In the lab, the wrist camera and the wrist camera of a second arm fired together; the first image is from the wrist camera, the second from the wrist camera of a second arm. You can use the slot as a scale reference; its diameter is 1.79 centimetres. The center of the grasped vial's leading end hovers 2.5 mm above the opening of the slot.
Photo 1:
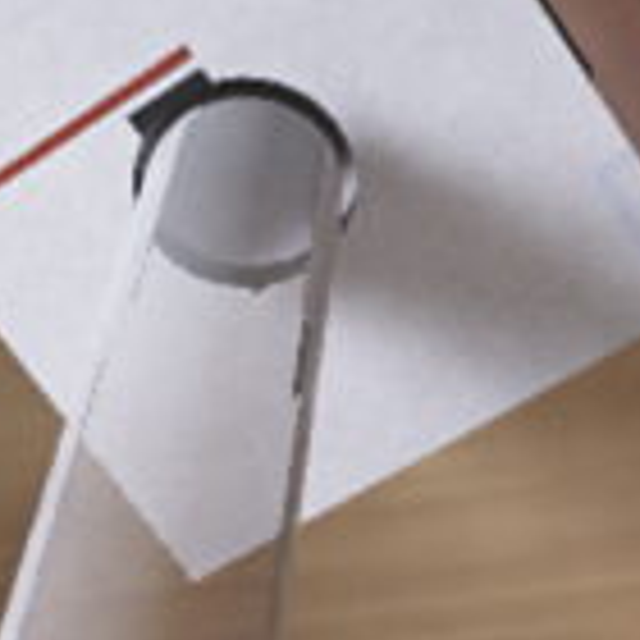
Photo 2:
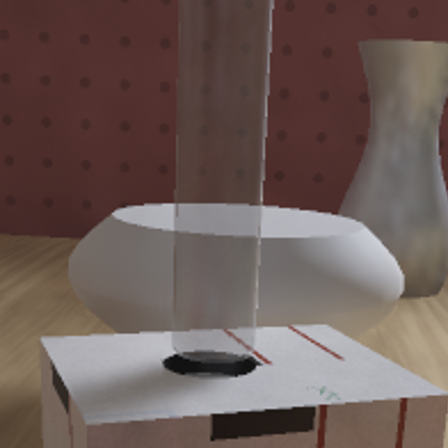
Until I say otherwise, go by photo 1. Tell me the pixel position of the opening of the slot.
[243, 184]
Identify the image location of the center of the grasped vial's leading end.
[245, 188]
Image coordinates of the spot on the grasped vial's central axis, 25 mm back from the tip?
[214, 322]
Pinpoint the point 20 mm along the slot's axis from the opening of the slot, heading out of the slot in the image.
[220, 287]
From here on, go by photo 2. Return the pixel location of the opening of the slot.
[209, 364]
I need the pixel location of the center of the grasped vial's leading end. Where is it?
[213, 352]
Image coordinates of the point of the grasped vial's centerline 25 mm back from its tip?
[218, 217]
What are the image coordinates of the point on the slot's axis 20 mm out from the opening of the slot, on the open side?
[213, 259]
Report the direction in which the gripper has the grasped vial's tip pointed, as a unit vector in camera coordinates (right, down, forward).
[-0.05, 0.94, 0.33]
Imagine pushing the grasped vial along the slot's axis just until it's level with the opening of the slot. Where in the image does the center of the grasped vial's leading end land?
[212, 364]
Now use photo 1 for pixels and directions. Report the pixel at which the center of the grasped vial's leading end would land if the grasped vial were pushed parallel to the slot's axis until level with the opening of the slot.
[247, 176]
